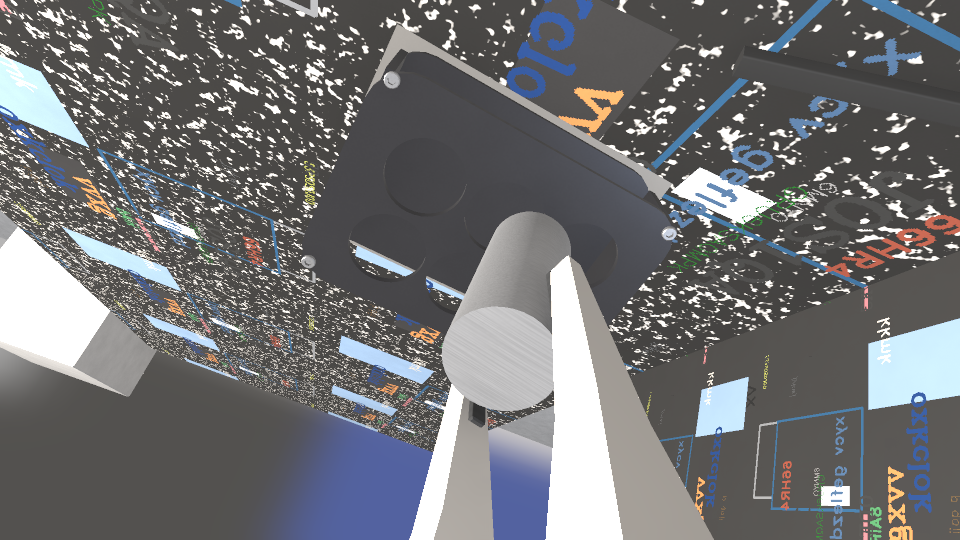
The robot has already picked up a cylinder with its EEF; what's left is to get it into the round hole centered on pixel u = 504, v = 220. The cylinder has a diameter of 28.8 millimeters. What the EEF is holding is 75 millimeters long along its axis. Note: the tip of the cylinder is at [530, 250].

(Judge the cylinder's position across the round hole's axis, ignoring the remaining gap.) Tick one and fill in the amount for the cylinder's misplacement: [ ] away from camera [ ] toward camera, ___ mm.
Away from camera, 9.3 mm

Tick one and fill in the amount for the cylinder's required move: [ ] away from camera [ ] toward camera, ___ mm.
Toward camera, 9.3 mm

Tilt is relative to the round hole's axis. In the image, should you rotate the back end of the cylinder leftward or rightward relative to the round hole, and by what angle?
Rightward, 8°

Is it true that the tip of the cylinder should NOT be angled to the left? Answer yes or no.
no

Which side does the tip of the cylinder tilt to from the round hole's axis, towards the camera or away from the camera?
Away

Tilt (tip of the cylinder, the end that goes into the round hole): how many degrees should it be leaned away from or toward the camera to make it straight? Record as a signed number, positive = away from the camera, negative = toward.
-9°
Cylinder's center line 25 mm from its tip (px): [522, 277]
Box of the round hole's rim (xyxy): [464, 182, 544, 254]
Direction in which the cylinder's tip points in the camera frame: [0.18, -0.38, 0.91]
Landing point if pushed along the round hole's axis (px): [529, 240]
